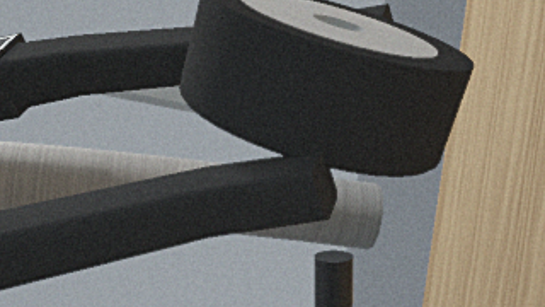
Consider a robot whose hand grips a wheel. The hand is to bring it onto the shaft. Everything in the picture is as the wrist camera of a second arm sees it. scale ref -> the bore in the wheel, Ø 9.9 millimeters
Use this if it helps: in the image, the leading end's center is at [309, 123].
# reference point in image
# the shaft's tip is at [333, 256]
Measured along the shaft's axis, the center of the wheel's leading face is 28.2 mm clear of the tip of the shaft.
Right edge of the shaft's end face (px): [353, 256]
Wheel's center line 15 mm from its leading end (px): [332, 45]
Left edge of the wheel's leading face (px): [179, 87]
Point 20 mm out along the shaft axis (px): [333, 159]
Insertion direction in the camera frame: [0.02, 0.95, 0.32]
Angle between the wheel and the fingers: 118°
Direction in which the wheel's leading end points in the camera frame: [-0.26, 0.88, 0.40]
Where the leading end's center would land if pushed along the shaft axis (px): [310, 266]

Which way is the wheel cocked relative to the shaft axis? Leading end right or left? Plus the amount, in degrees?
Left, 16°

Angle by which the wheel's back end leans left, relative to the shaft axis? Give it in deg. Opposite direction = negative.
-16

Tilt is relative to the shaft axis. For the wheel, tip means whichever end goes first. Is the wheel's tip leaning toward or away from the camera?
It's leaning away from the camera.

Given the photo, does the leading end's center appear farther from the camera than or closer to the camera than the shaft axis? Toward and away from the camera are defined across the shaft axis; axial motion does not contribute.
Closer

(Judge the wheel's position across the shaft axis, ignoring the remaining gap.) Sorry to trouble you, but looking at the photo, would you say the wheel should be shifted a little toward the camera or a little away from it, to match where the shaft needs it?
away
